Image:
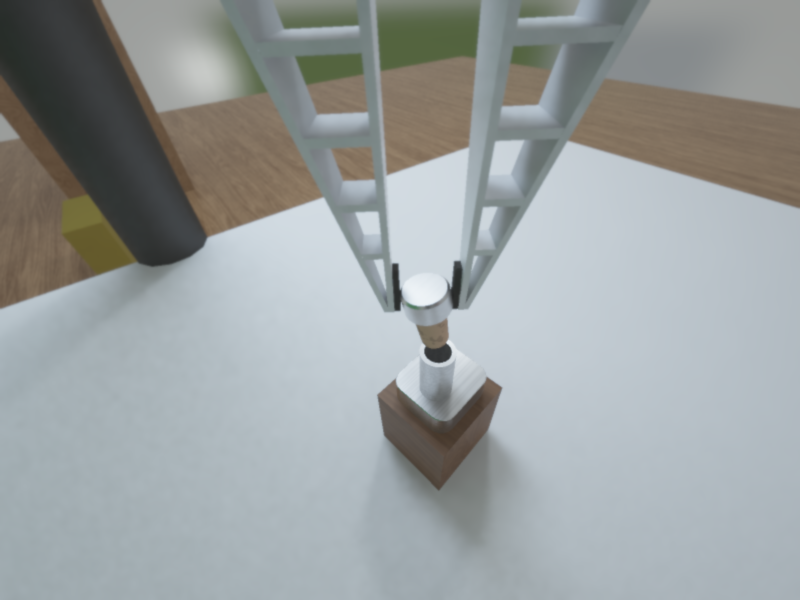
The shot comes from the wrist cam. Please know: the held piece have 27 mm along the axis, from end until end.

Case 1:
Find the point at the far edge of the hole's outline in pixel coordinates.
(438, 340)
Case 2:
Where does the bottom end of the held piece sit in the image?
(434, 336)
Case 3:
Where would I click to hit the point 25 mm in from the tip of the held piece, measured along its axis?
(424, 291)
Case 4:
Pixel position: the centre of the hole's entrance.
(438, 351)
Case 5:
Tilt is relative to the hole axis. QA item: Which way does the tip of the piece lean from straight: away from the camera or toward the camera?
The tip leans 3° away from the camera.
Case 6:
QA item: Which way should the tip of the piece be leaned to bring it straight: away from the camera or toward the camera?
The tip should be leaned 3° toward the camera.
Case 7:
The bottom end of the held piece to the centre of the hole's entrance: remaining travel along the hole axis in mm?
19.6 mm
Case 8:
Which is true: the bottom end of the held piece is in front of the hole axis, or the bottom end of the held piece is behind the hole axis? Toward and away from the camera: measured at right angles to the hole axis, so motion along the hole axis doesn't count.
In front
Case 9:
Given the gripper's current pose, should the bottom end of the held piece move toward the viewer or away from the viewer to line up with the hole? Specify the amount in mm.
Away, 7.9 mm
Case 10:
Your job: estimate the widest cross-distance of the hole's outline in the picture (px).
28 px
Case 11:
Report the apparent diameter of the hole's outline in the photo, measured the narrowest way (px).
23 px
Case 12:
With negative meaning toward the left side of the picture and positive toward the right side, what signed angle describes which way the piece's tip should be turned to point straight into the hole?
-9°
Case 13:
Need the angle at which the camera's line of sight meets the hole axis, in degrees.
37 deg
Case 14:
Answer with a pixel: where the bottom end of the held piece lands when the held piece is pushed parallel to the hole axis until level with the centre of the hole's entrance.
(433, 366)
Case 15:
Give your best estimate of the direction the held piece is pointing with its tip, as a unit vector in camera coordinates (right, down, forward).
[0.20, 0.68, 0.70]
